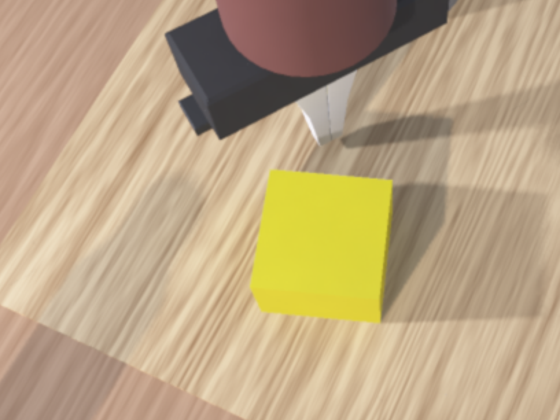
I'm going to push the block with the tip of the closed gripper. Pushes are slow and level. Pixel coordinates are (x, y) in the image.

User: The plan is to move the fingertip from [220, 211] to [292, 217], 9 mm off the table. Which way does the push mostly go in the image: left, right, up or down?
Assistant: right

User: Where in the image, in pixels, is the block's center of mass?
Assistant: [325, 247]

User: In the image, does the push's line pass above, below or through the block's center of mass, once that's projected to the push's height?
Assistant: Above it

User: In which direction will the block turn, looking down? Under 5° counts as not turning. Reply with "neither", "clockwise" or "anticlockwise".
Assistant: clockwise
